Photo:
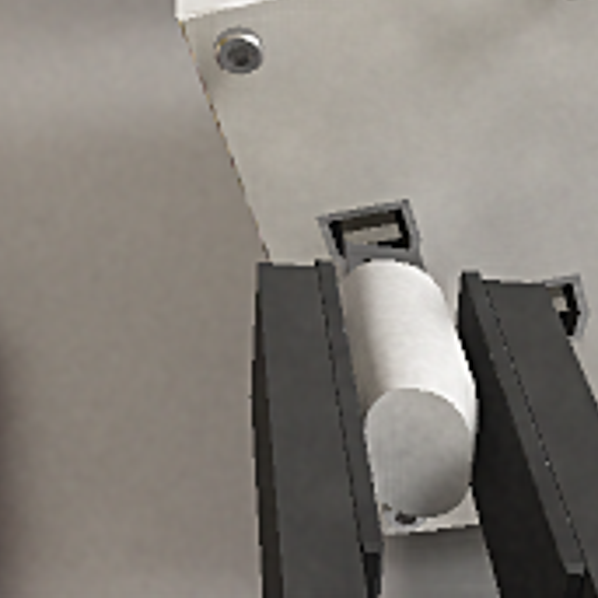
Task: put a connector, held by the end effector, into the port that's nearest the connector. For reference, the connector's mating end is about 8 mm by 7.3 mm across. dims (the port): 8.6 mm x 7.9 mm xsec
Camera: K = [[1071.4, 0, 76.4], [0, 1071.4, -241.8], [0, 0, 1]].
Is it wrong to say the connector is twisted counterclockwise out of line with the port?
Yes
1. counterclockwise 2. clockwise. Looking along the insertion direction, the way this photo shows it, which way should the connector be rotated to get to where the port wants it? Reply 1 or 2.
1
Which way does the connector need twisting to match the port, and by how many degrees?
Counterclockwise, 19°
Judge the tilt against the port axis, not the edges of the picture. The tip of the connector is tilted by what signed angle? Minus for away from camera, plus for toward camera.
-25°
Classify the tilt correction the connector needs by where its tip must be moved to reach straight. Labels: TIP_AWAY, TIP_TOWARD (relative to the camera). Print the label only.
TIP_TOWARD
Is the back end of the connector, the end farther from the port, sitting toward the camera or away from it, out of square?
Toward the camera
